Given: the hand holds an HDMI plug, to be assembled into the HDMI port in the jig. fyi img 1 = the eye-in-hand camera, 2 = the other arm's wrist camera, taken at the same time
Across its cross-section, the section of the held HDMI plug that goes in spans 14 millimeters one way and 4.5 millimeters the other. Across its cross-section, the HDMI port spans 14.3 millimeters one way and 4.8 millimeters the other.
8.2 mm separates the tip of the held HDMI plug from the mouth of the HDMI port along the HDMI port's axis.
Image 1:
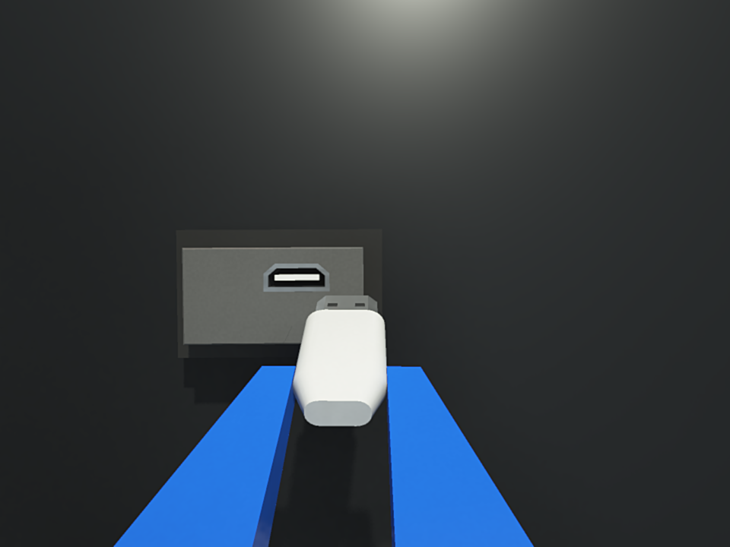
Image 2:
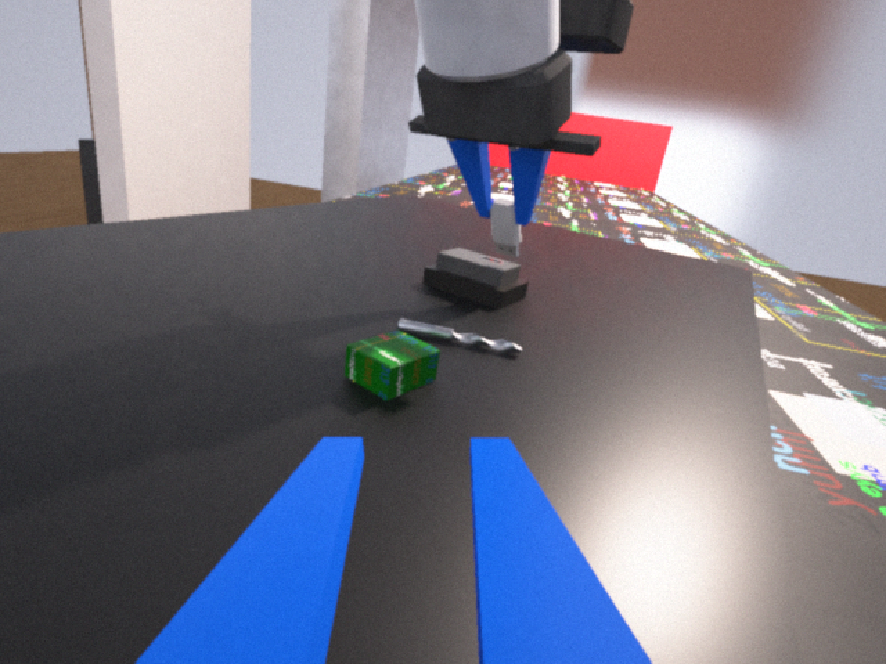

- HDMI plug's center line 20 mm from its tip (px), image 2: (505,224)
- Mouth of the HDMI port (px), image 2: (491,259)
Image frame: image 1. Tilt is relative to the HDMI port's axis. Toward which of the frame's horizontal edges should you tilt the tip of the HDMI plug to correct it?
Toward the bottom edge
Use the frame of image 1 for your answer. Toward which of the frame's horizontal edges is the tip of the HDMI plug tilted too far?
Toward the top edge
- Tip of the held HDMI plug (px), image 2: (508,253)
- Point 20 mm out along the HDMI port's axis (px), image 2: (497,227)
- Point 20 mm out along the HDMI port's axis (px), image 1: (283,280)
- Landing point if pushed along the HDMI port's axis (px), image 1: (348,300)
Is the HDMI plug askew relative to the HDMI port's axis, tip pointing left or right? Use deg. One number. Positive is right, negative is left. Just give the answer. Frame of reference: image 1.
1
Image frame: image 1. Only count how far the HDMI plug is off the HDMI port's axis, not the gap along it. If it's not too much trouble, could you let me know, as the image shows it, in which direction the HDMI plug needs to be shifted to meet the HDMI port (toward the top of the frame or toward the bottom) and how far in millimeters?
Toward the top of the frame, 5.8 mm
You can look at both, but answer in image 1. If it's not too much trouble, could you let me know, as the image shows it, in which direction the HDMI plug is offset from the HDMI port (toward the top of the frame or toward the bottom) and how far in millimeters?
Toward the bottom of the frame, 5.8 mm
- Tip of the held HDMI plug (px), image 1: (347,303)
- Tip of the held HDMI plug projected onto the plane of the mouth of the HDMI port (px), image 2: (505,266)
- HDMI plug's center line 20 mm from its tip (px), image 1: (342,357)
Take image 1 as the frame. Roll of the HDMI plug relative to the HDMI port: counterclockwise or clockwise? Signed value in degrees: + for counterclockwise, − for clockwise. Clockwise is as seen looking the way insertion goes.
0
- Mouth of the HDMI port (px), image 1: (296,277)
